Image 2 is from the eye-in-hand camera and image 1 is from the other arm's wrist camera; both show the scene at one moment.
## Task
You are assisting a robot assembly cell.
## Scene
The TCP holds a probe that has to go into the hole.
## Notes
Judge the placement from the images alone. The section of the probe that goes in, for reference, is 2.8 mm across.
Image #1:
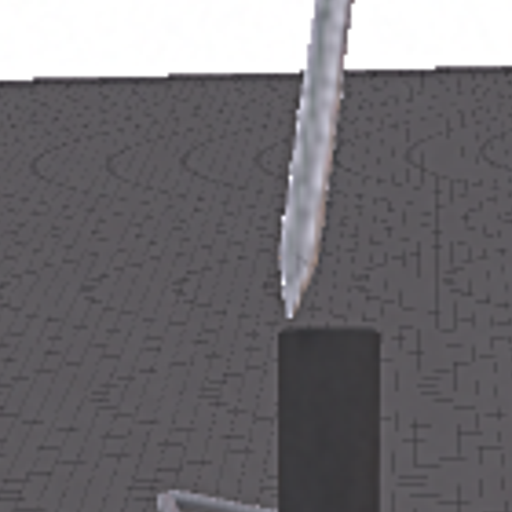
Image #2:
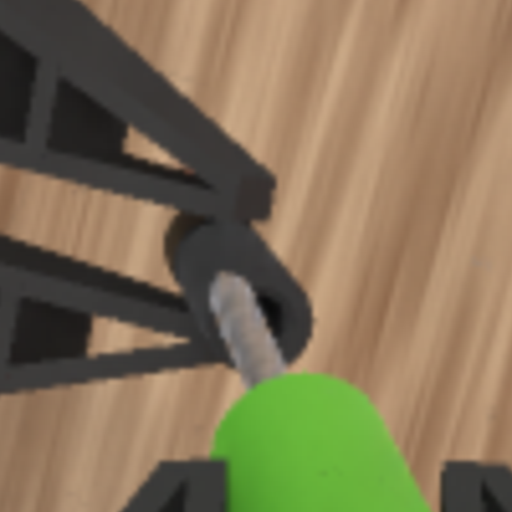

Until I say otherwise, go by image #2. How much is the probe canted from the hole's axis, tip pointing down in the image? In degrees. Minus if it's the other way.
-9

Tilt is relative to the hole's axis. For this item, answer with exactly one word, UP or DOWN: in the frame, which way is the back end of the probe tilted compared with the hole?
DOWN

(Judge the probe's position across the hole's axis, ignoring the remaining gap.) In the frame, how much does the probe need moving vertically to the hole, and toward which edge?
3.4 mm, toward the bottom edge

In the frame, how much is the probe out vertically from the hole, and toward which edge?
3.4 mm, toward the top edge

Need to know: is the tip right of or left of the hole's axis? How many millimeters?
2.7 mm left

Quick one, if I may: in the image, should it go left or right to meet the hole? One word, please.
right

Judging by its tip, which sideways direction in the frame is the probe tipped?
Left
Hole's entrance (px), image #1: (329, 328)
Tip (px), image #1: (289, 318)
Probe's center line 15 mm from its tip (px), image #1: (319, 106)
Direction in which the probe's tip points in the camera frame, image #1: [-0.14, 0.98, 0.11]
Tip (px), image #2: (221, 275)
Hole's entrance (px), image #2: (260, 323)
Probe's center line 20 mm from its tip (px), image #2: (265, 377)
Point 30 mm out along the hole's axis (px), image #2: (322, 416)
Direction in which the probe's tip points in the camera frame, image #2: [-0.18, -0.44, 0.88]
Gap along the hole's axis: 0.6 mm
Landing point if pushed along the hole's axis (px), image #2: (220, 273)
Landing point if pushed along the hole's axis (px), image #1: (290, 327)
